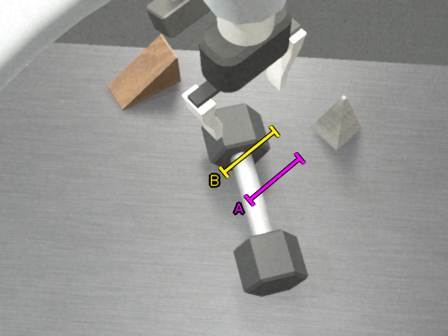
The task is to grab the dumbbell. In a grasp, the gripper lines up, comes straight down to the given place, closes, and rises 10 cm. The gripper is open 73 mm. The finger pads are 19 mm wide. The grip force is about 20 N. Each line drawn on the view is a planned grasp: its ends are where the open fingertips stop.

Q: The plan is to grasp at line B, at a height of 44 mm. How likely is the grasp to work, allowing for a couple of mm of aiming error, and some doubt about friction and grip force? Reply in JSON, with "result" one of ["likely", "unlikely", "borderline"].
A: {"result": "unlikely"}
